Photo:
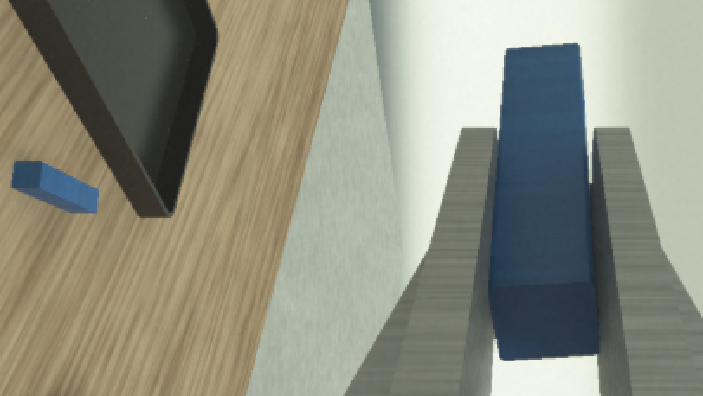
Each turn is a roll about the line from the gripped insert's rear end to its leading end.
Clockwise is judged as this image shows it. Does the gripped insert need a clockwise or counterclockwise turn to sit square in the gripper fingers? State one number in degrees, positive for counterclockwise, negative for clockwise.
-5
